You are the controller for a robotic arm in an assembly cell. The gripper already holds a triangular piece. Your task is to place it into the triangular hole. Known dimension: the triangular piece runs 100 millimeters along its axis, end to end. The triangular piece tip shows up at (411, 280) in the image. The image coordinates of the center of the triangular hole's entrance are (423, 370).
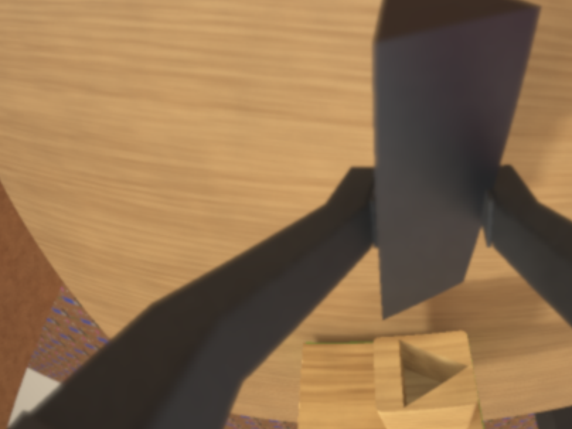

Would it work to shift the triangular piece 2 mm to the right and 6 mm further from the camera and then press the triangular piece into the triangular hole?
Not yet. That move goes the wrong way. Swing the triangular piece's rear end 4° to the left and 8° further from the camera, pivoting on its tip. Turn it 6° anticlockwise, as seen from its rear end. Move the triangular piece 2 mm to the right and 6 mm nearer to the camera. Then slide it straight in.
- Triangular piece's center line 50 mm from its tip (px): (419, 191)
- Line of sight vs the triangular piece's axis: 25°
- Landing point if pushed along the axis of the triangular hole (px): (418, 360)
